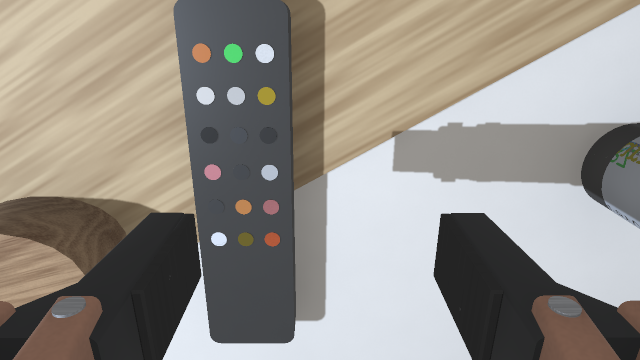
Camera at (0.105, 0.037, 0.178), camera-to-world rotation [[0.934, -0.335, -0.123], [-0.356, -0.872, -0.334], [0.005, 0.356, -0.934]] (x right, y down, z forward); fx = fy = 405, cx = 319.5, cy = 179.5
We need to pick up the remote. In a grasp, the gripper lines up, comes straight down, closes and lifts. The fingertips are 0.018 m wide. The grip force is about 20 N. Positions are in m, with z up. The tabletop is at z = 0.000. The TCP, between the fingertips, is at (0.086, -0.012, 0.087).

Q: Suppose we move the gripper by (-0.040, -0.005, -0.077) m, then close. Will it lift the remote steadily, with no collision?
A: Yes.
